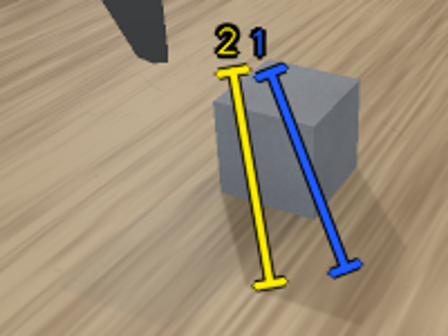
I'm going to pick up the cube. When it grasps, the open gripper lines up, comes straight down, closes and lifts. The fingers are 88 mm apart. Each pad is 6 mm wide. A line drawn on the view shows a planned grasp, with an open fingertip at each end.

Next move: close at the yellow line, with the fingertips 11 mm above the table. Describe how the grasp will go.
It slips out as the fingers close.
